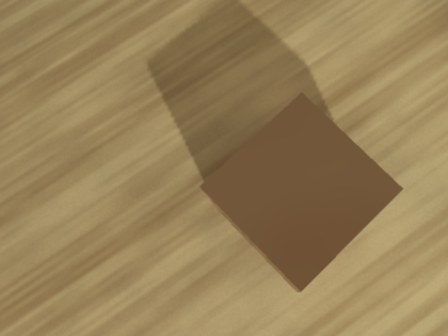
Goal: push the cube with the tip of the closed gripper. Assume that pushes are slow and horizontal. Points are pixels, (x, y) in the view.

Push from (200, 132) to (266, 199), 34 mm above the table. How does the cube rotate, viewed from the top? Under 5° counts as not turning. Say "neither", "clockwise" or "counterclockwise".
counterclockwise
